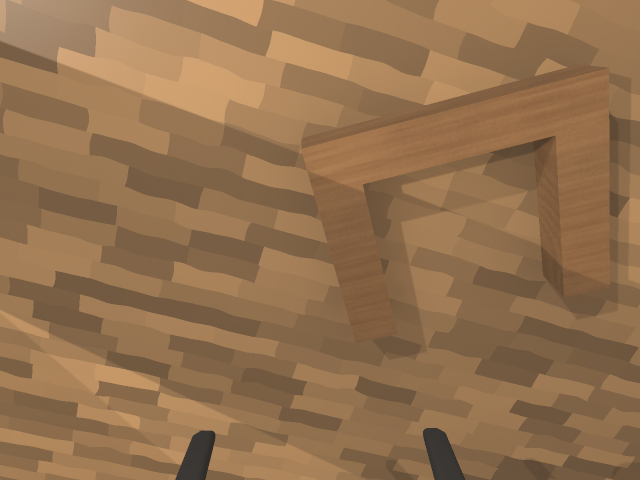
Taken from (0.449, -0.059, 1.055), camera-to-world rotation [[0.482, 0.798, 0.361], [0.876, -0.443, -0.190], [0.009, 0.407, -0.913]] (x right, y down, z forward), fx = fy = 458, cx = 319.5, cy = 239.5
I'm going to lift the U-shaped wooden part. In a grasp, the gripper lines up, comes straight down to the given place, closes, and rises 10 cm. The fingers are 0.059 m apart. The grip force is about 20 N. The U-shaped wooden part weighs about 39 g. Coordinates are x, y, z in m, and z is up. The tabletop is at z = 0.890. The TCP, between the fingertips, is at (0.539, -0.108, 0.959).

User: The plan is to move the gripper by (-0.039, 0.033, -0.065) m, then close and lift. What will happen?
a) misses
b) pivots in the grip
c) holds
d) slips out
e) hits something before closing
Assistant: c

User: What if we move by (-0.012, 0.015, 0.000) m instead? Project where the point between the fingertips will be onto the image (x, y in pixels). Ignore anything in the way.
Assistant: (346, 386)

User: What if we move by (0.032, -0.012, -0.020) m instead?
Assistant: (331, 459)

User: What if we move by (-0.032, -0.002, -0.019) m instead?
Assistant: (259, 316)

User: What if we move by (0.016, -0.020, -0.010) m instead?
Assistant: (288, 464)

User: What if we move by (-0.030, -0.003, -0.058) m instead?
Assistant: (273, 263)

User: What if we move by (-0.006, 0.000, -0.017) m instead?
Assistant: (310, 379)
